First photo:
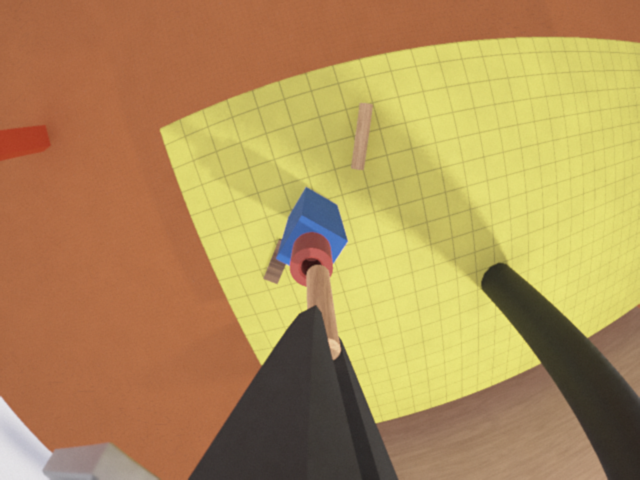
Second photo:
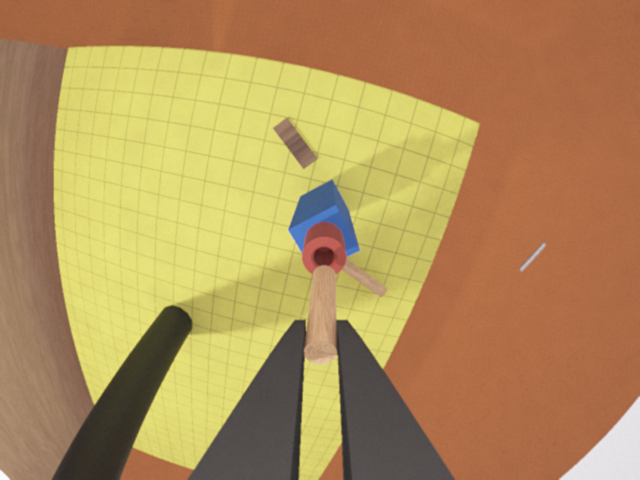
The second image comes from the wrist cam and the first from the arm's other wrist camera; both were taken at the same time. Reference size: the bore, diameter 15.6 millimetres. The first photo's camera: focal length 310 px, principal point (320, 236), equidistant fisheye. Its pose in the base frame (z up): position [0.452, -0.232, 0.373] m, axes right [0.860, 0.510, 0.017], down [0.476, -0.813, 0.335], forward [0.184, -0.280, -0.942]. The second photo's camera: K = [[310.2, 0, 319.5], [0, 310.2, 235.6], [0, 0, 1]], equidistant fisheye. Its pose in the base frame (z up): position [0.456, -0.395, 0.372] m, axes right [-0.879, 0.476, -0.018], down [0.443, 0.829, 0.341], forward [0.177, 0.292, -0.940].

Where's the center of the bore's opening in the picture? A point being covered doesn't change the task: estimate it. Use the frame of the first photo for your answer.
(311, 268)
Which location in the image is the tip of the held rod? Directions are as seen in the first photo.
(318, 275)
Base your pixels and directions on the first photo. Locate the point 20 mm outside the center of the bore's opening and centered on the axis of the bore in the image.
(311, 281)
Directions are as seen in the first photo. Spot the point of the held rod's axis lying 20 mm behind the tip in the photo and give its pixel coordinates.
(319, 290)
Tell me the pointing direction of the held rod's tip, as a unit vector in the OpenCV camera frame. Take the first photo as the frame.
[-0.04, -0.34, 0.94]
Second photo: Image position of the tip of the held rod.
(324, 275)
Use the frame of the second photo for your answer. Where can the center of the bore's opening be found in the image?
(324, 257)
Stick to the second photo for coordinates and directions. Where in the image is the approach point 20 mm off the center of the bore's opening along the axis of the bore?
(324, 270)
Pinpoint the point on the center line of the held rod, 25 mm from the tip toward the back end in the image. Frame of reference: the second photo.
(323, 295)
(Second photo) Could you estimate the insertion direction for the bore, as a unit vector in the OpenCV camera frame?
[0.02, -0.34, 0.94]
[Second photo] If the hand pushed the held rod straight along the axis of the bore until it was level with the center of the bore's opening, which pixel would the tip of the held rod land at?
(324, 264)
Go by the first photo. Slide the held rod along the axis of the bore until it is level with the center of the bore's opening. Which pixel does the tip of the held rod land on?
(317, 264)
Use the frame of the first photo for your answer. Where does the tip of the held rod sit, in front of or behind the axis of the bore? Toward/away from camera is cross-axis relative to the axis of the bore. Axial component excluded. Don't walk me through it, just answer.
In front
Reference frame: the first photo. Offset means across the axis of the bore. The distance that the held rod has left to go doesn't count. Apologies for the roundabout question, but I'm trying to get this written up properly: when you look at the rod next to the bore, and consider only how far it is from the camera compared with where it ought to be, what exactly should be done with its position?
Move it farther from the camera
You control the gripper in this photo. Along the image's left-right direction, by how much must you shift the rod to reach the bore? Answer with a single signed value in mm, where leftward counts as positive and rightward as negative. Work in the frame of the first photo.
+5 mm
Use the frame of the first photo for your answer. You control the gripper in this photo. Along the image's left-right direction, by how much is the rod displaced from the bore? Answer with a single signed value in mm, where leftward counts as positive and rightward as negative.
-5 mm
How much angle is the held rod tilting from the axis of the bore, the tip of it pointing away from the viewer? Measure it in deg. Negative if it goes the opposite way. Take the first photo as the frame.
0
